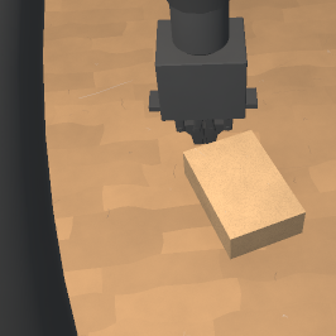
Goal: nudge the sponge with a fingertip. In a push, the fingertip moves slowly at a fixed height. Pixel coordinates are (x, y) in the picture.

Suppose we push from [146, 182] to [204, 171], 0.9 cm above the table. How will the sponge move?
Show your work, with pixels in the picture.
In the picture, it goes mostly right.
The center of mass is at [241, 191].
The push's line passes above the center of mass.
Pushing right, above the center of mass, turns it clockwise.
Answer: It slides, and turns clockwise by about 30° (seen from above).
